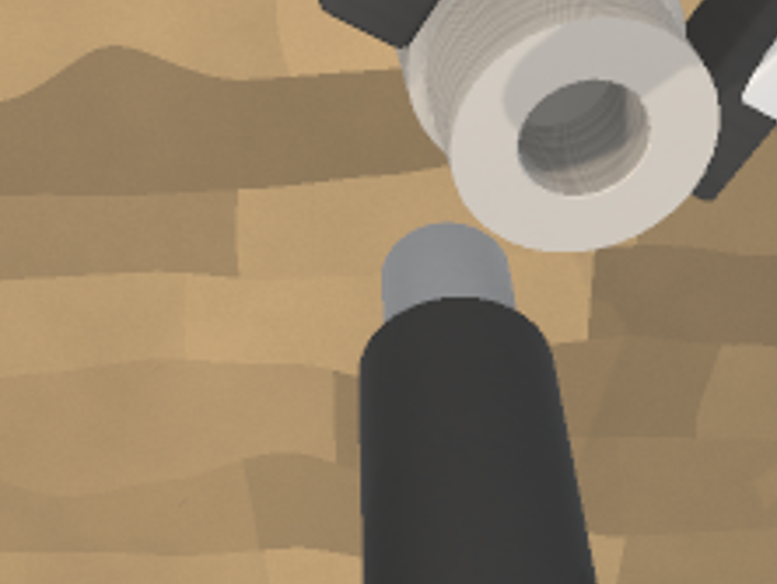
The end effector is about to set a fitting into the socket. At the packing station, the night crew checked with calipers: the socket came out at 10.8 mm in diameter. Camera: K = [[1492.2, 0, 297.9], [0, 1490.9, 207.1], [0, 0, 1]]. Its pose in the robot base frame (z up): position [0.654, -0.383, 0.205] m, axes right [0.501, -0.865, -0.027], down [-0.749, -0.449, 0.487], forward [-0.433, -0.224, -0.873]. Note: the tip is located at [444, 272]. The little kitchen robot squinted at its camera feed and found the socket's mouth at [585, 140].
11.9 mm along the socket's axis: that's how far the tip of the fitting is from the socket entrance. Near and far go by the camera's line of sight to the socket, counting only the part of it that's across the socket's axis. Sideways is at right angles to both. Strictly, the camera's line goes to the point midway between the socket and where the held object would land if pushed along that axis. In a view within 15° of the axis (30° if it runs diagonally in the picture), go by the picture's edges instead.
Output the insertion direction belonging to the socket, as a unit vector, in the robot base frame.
[0.00, 0.13, -0.99]
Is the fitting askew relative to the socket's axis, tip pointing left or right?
right
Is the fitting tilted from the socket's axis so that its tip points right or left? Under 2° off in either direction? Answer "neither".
right
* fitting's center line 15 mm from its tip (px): [459, 405]
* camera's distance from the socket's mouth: 12.3 cm
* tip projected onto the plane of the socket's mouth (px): [420, 187]
